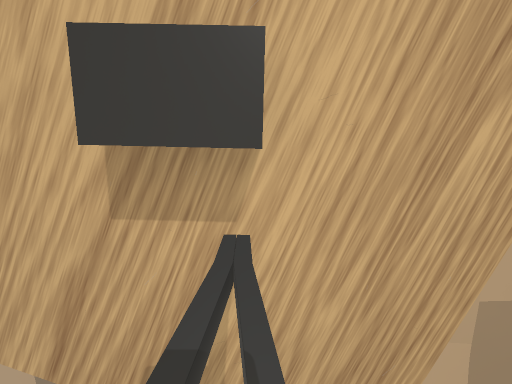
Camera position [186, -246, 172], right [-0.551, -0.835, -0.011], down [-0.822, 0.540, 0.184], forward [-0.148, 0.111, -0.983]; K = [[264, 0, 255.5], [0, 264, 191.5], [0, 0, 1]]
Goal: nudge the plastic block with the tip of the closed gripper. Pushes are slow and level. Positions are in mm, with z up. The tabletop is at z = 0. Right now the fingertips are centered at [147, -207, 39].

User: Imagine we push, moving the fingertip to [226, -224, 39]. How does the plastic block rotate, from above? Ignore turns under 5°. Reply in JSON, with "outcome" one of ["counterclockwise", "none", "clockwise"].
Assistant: {"outcome": "none"}
